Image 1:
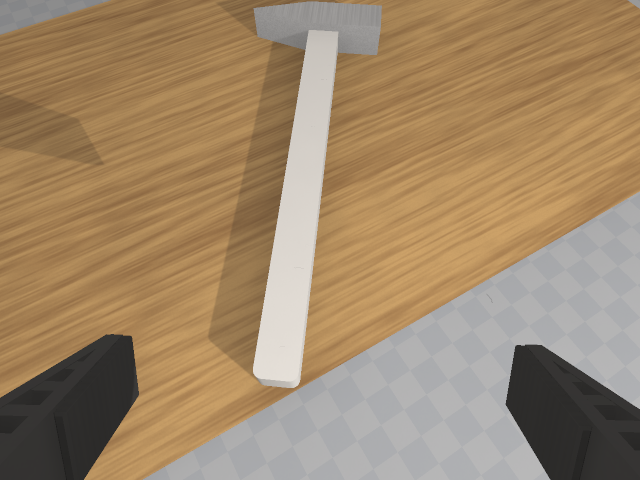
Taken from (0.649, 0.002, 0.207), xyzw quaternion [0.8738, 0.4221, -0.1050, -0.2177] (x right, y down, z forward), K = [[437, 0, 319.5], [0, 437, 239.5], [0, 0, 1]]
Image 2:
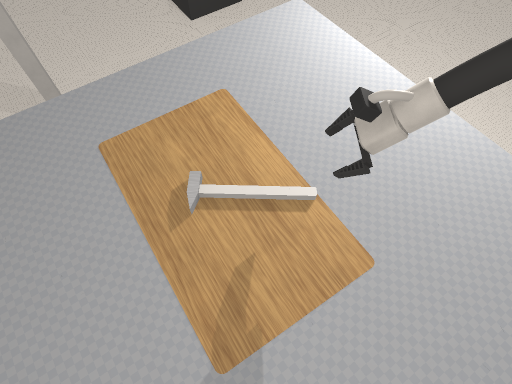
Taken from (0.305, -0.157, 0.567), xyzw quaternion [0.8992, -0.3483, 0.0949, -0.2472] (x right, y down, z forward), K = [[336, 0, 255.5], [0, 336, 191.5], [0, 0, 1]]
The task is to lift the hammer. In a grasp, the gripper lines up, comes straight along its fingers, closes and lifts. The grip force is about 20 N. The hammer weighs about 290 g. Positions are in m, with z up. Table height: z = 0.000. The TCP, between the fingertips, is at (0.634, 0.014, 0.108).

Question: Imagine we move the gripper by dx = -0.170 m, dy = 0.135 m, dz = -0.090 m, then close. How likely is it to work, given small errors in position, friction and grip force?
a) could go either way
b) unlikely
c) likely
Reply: c
